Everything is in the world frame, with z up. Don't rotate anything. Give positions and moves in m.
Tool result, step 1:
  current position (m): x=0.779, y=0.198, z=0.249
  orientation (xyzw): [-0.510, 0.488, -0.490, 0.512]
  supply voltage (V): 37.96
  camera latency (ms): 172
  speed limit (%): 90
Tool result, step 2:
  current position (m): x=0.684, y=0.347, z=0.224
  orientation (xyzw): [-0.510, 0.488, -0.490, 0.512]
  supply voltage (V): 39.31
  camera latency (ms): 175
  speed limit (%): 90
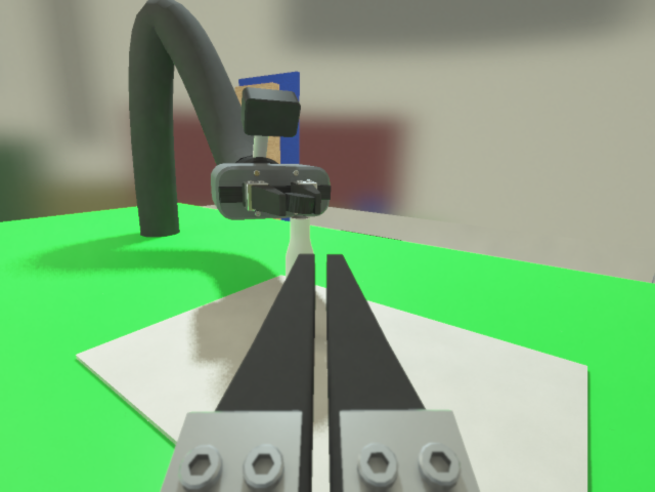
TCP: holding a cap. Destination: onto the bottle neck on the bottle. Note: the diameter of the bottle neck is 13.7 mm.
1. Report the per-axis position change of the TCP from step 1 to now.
x=-0.095, y=0.149, z=-0.025
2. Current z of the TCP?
0.224
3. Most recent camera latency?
175 ms
